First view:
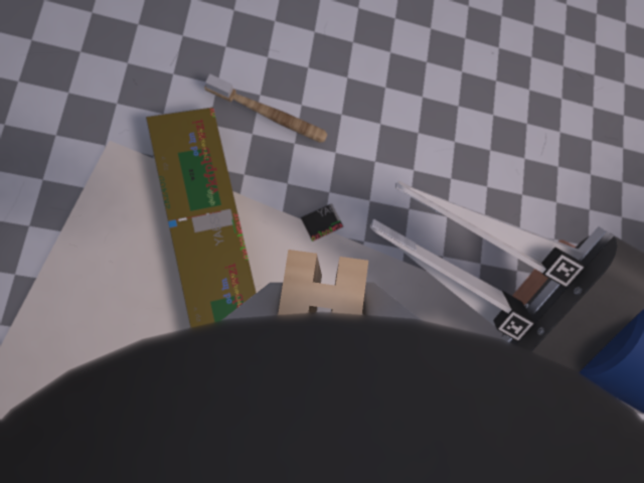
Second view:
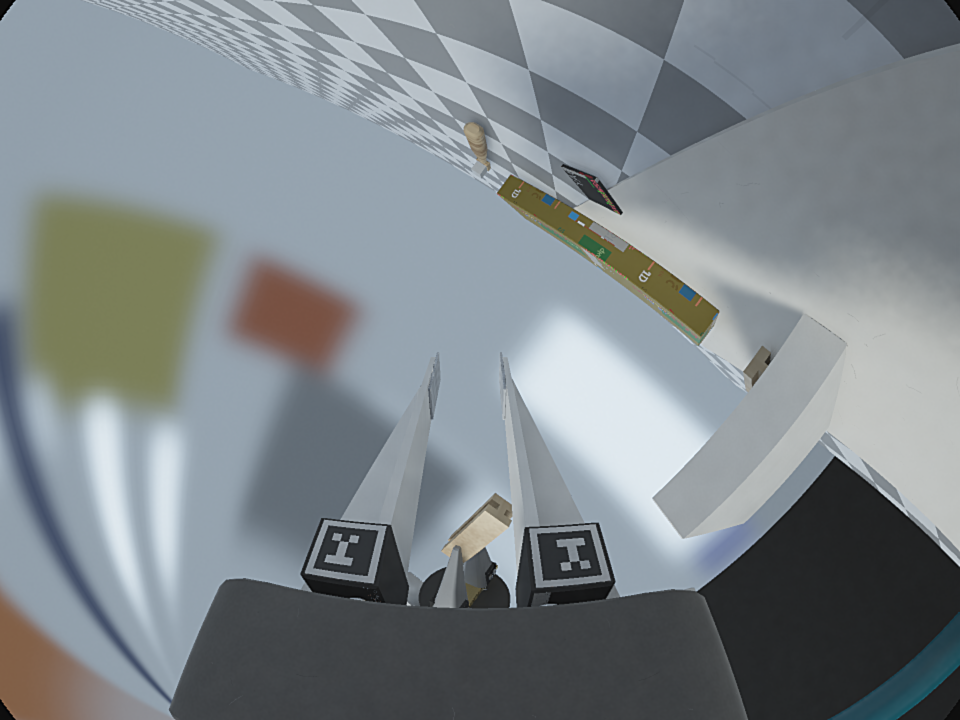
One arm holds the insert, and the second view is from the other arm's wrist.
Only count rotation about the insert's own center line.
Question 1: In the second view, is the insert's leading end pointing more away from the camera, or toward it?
toward

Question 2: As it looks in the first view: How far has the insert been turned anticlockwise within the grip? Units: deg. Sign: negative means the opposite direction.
-8.0

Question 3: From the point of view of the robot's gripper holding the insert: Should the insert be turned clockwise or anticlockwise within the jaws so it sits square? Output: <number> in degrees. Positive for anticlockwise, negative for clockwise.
8.0

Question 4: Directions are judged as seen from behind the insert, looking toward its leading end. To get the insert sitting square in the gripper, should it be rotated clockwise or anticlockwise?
anticlockwise
